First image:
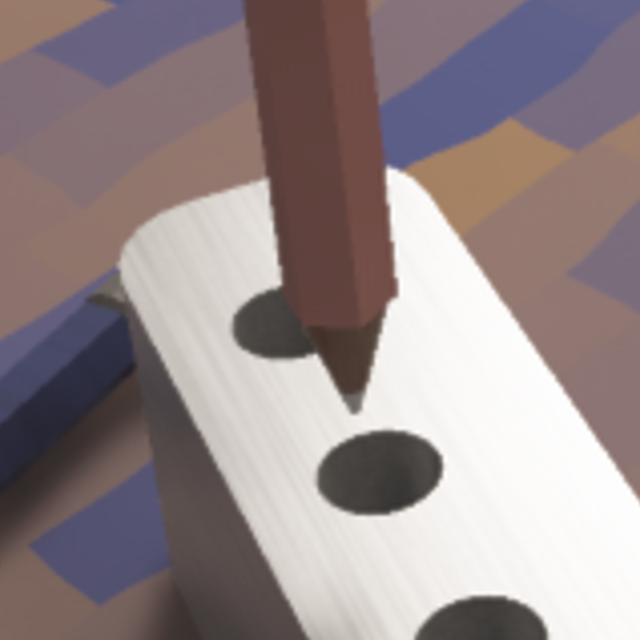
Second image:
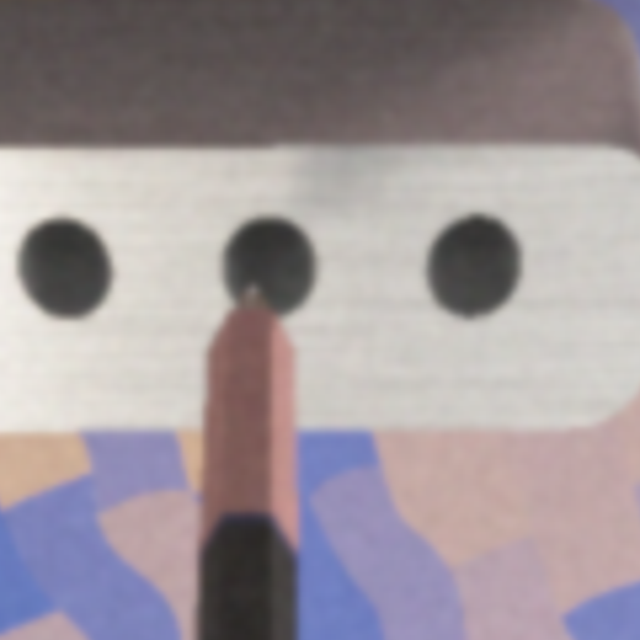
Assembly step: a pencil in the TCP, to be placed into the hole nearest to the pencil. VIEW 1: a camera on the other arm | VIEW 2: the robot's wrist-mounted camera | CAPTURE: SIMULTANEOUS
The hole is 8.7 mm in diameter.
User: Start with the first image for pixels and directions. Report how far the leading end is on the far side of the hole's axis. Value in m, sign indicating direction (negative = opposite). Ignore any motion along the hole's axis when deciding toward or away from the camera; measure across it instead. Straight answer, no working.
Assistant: -0.0018
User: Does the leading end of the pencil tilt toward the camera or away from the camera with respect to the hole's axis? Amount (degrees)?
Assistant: 0 deg
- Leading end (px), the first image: (355, 411)
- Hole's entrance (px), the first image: (380, 472)
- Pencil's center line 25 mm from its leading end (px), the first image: (317, 104)
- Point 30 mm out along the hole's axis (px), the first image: (337, 114)
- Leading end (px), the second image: (252, 290)
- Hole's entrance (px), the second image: (269, 268)
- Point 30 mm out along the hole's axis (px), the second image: (268, 454)
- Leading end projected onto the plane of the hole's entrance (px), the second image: (252, 249)
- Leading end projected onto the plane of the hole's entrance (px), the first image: (365, 492)
